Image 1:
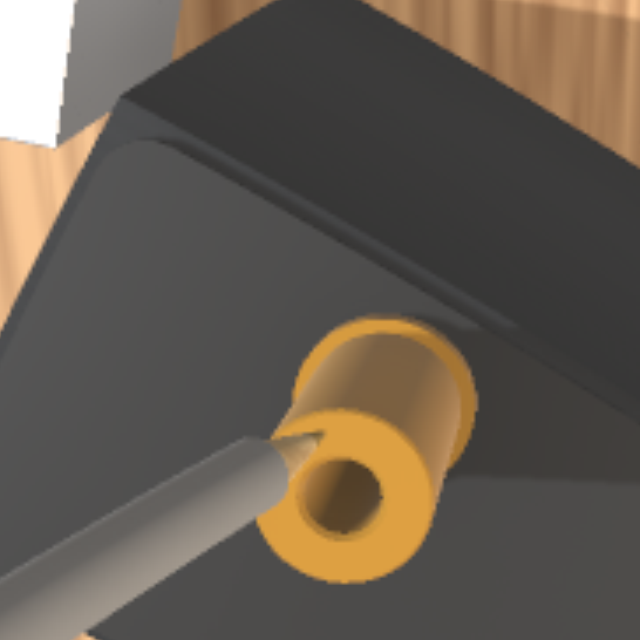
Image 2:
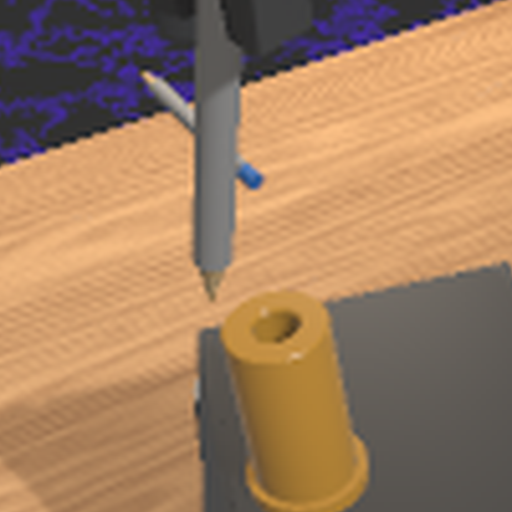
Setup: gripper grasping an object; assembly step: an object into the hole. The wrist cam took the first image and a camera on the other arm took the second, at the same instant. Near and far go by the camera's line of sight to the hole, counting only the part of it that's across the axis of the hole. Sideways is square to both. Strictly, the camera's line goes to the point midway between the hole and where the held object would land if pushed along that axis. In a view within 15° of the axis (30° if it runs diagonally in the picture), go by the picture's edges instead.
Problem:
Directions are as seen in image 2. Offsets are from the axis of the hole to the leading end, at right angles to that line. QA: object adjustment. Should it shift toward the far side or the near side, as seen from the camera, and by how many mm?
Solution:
Far side, 5.9 mm
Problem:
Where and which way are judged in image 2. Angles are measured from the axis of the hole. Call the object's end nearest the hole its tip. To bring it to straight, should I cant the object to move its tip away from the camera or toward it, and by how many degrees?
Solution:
Tip toward the camera, 16°
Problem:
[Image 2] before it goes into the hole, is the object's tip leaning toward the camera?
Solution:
no
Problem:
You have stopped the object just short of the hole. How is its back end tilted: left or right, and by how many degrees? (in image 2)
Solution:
Right, 10°
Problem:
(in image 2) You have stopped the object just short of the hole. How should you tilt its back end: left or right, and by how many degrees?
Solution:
Left, 10°
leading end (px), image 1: (322, 433)
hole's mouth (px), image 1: (341, 498)
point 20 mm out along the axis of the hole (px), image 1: (315, 558)
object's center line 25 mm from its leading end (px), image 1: (201, 506)
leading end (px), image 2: (211, 300)
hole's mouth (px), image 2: (274, 325)
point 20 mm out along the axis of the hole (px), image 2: (257, 248)
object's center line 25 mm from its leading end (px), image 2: (213, 221)
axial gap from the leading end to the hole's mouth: 14.6 mm
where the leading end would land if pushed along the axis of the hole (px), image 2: (225, 356)
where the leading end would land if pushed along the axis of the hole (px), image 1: (342, 398)
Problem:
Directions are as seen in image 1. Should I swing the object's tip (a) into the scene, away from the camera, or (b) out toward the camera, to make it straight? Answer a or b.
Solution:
a
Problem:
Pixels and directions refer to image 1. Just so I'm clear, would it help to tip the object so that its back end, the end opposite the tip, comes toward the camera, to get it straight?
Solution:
Yes
